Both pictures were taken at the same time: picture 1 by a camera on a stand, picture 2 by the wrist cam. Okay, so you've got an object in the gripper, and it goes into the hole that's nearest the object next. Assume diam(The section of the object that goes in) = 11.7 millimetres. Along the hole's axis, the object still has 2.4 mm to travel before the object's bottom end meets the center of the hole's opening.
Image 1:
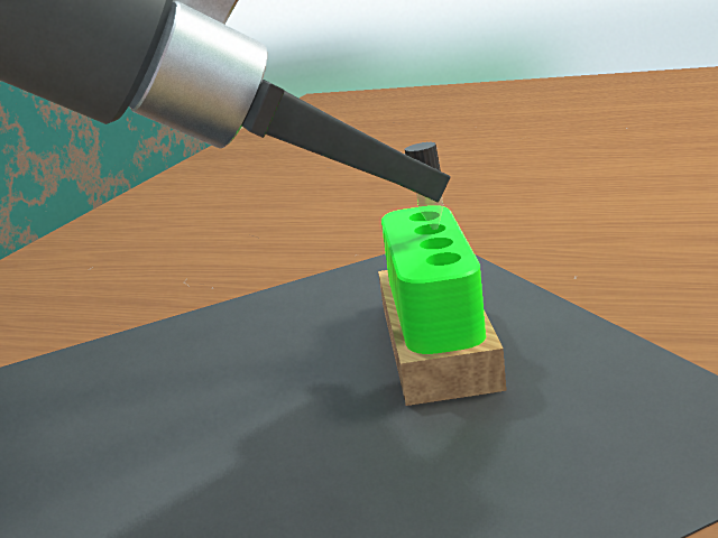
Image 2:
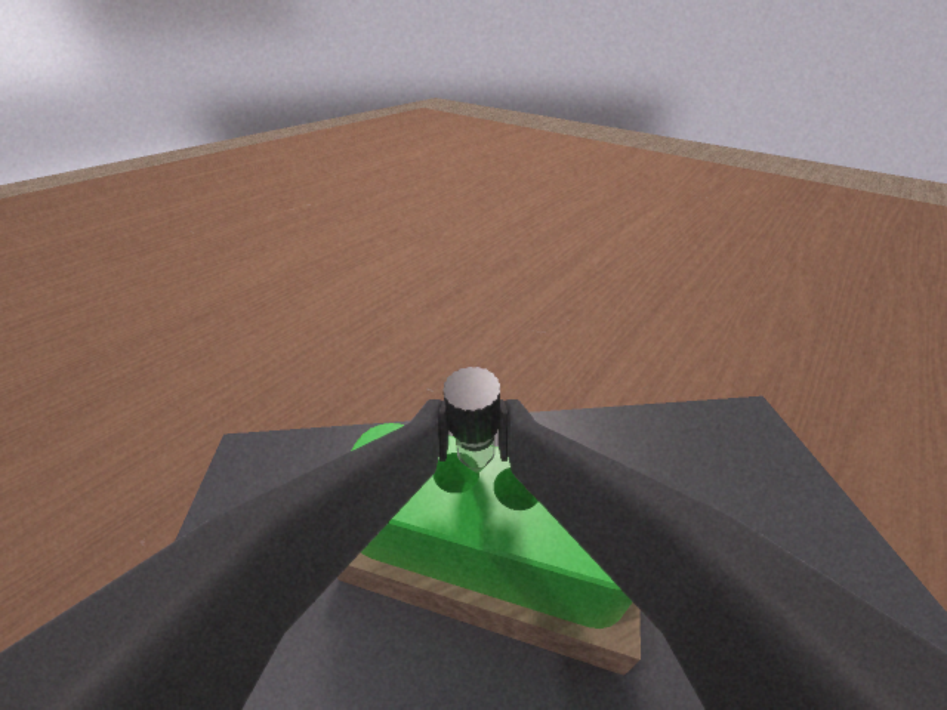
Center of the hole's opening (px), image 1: (430, 229)
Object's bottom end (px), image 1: (435, 228)
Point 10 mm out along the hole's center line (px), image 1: (427, 209)
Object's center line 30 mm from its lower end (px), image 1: (424, 167)
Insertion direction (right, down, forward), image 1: [0.13, 0.92, 0.37]
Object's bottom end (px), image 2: (477, 468)
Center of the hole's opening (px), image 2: (456, 472)
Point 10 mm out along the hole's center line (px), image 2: (455, 454)
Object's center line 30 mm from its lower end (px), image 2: (473, 411)
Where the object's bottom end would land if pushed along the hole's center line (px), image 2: (477, 472)
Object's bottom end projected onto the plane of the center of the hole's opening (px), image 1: (435, 233)
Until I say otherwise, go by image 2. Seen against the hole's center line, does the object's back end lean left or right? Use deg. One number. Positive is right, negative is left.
-3
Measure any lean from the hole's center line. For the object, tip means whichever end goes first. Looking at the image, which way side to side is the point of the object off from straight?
Right
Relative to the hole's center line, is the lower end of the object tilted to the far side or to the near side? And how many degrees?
Far side, 3°
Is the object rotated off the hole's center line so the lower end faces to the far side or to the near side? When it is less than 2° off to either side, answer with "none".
Far side
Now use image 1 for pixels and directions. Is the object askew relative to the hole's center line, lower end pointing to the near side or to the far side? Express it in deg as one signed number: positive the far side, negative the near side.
-1
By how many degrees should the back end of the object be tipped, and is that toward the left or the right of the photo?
4°, toward the right.
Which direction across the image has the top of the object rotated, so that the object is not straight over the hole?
Left
